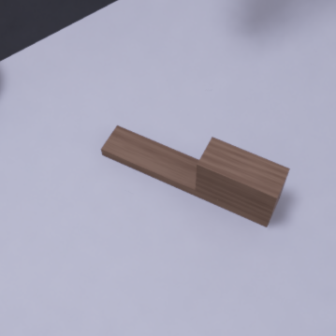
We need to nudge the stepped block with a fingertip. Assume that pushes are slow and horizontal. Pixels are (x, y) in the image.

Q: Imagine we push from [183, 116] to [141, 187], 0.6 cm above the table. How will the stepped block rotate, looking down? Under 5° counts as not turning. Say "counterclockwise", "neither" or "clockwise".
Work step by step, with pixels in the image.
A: In the image, it goes mostly down.
The center of mass is at [220, 177]. Projected to the push's height, it's at [219, 186].
The push's line passes left of the center of mass.
Pushing down, left of the center of mass, turns it counterclockwise.
Answer: counterclockwise
